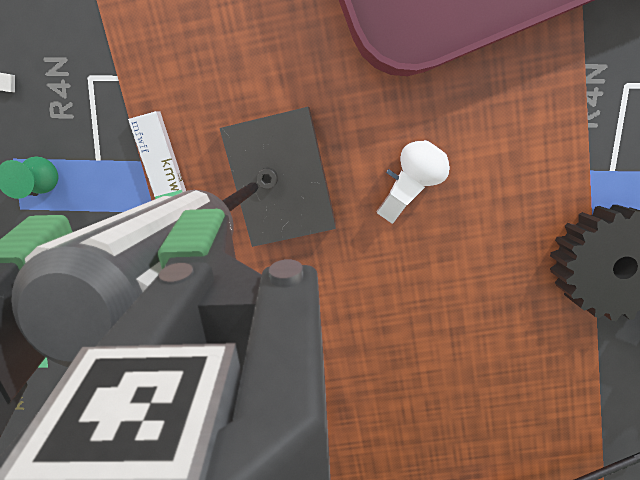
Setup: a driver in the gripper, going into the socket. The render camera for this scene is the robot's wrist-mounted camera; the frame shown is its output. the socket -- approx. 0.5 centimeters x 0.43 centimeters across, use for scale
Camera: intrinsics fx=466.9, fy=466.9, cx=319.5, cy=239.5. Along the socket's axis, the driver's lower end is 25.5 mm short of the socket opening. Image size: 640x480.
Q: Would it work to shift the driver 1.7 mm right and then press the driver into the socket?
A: Not yet. Turn the driver 10.3° counterclockwise, as seen from its tail end. Then make that move, and push it straight in.

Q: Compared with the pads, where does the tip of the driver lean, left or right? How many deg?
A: 0.6° right

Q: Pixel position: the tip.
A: (253, 187)

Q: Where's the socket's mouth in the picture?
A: (266, 179)

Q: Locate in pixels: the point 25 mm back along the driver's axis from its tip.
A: (241, 195)

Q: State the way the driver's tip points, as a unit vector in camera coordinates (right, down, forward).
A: [0.05, -0.24, 0.97]

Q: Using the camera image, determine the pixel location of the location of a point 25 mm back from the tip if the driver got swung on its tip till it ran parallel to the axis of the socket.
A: (241, 195)

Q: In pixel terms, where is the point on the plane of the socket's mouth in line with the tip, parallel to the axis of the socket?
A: (263, 179)
